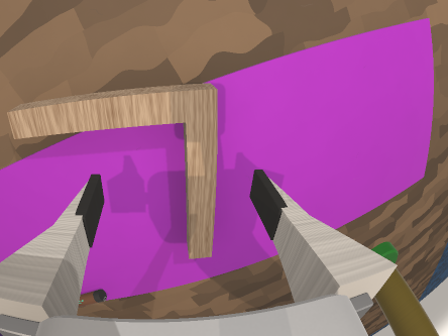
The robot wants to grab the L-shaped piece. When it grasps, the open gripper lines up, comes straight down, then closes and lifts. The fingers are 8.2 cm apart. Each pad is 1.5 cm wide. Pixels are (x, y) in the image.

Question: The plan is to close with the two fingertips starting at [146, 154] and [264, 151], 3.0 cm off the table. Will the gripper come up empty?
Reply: Yes
